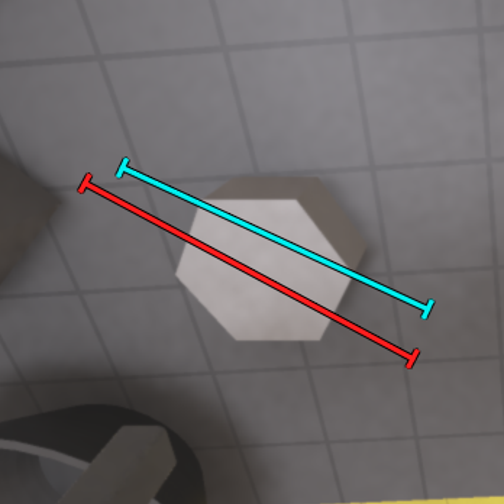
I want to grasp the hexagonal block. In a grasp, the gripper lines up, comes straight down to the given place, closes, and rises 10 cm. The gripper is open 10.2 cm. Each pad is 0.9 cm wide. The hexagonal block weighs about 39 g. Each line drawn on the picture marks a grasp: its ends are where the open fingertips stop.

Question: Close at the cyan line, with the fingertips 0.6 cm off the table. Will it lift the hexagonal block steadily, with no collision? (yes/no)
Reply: yes
